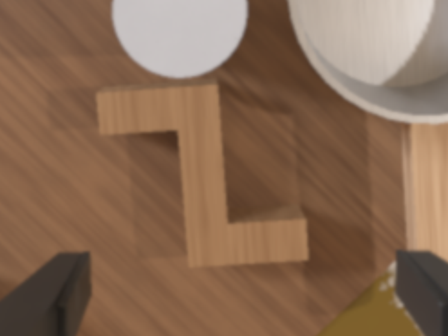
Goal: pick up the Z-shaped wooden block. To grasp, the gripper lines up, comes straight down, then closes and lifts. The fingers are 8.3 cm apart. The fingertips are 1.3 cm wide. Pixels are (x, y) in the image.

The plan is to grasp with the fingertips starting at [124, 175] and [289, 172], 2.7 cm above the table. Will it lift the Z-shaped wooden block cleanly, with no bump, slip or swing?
No.
